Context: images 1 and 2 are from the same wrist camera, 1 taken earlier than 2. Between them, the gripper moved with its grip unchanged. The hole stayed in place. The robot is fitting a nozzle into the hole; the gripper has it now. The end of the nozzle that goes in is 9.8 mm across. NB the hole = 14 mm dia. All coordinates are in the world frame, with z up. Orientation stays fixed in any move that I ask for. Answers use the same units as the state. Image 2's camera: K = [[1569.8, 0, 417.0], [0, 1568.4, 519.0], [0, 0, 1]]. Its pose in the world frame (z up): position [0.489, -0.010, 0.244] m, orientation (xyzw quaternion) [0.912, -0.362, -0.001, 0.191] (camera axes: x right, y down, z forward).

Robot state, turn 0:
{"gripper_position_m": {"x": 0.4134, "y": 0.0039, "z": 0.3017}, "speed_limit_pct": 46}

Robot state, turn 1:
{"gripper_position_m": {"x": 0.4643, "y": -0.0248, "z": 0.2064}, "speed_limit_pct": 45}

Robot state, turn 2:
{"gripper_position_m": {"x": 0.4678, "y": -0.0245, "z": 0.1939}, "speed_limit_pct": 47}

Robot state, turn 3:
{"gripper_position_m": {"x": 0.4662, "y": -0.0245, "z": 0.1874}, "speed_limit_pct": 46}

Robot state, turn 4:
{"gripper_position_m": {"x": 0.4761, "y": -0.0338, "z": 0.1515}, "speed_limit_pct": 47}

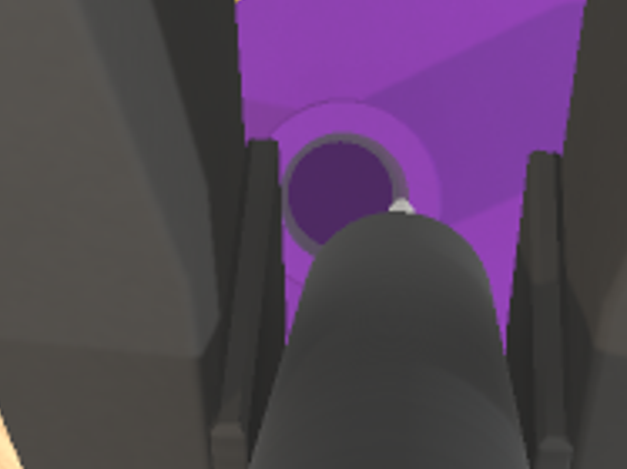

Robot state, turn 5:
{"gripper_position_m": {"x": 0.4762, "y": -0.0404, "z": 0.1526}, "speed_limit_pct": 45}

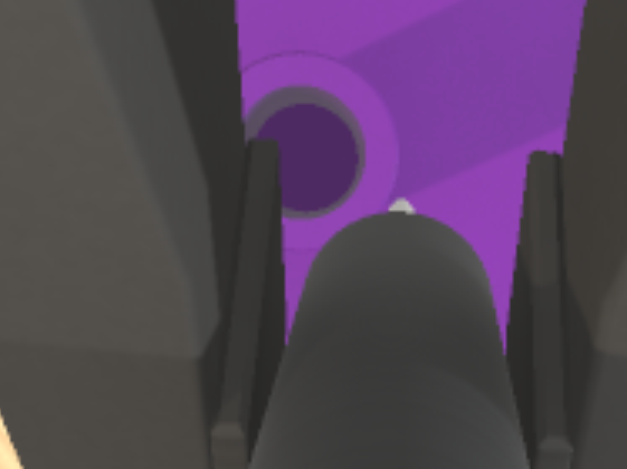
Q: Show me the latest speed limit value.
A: 45%
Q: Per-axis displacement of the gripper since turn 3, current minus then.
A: {"x": 0.0100, "y": -0.0159, "z": -0.0348}
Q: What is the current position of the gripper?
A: {"x": 0.4762, "y": -0.0404, "z": 0.1526}
